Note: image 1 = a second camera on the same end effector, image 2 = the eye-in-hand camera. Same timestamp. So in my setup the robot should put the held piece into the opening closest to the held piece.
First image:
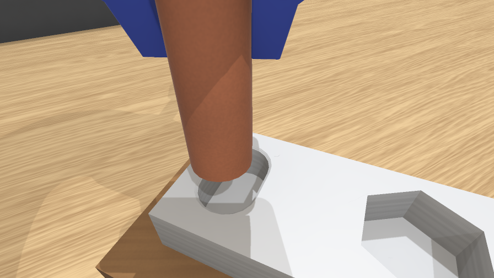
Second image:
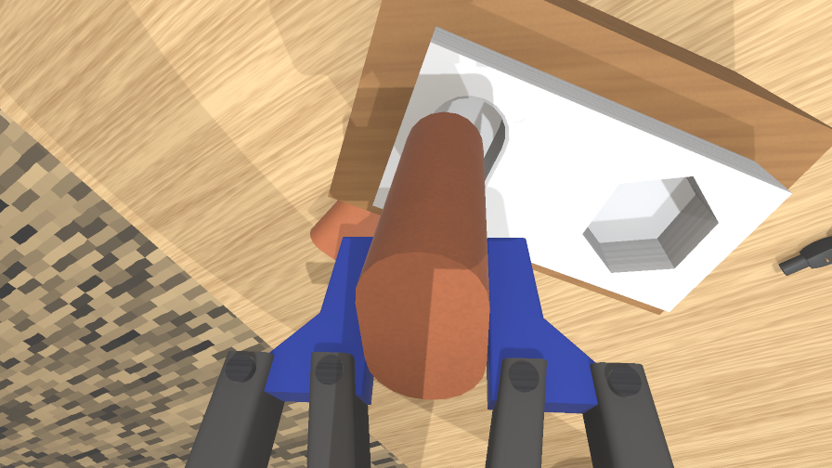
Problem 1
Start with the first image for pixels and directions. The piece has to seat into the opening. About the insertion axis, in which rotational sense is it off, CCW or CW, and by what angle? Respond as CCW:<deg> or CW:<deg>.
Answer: CCW:23

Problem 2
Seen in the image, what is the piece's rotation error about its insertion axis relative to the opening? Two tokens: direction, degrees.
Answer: anticlockwise 23

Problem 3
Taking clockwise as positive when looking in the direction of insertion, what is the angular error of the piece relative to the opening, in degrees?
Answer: -23°

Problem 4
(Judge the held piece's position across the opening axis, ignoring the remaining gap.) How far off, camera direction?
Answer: 2 mm too far from the camera.

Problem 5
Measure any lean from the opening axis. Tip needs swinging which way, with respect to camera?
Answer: Away from the camera.

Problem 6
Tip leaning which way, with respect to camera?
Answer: Toward the camera.

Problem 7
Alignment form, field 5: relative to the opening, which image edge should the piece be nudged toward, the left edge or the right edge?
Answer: Right edge
